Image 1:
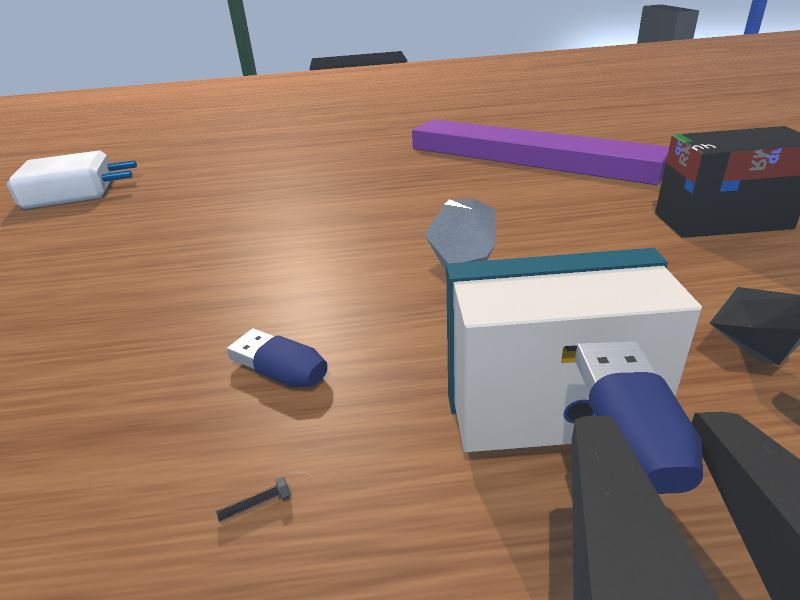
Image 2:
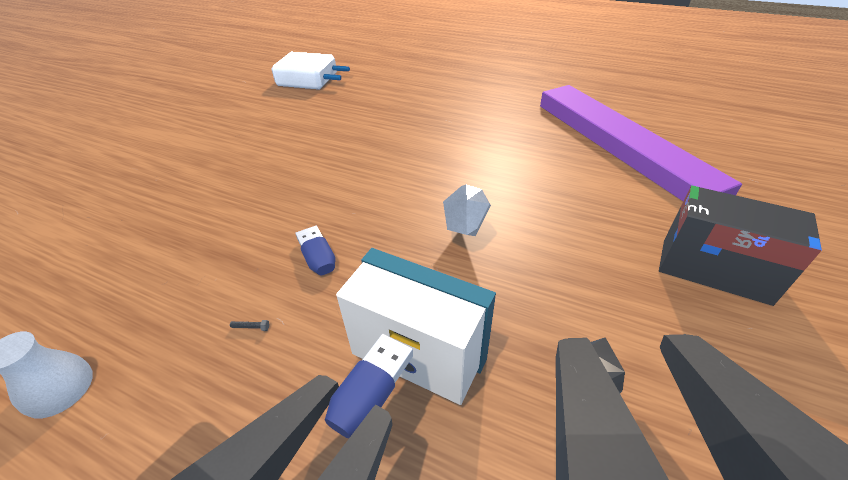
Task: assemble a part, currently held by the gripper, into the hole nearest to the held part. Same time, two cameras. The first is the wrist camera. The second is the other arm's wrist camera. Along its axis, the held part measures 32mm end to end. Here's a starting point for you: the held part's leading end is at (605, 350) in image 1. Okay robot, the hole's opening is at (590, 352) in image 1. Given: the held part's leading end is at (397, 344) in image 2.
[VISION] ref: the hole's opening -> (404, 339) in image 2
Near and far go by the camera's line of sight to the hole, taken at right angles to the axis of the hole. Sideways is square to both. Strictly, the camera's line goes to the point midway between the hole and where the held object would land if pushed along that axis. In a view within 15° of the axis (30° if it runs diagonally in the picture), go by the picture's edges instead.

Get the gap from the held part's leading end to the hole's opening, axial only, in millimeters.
5 mm
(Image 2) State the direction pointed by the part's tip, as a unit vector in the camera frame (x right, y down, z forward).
[0.50, -0.61, 0.61]
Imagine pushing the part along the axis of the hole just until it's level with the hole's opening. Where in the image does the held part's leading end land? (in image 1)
(596, 335)
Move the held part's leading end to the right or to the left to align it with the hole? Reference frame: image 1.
Left
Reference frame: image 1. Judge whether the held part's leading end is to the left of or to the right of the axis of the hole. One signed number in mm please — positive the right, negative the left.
3
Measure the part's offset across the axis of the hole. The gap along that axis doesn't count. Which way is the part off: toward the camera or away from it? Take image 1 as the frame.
Toward the camera, 4 mm.
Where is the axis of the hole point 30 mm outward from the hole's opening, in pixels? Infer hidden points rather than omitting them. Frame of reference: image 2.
(355, 415)
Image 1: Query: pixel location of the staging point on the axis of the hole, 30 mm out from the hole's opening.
(651, 463)
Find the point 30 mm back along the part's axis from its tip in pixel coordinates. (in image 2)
(341, 422)
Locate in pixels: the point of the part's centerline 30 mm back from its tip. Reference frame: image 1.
(666, 469)
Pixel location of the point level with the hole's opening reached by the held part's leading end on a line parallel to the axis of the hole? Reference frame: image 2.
(405, 332)
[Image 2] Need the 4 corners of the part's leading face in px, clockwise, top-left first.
(382, 332), (413, 348), (413, 355), (383, 340)
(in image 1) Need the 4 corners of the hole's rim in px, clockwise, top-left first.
(563, 346), (620, 341), (616, 359), (560, 363)
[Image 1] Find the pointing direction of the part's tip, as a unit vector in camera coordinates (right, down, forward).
[0.00, -0.55, 0.84]
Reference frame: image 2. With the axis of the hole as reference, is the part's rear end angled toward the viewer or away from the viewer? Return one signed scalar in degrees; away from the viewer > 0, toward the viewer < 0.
1
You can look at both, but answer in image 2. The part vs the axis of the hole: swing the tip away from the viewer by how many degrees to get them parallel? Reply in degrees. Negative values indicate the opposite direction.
1
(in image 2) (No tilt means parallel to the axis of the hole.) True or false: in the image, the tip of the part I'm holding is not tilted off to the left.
True
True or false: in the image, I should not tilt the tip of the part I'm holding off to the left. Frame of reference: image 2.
False
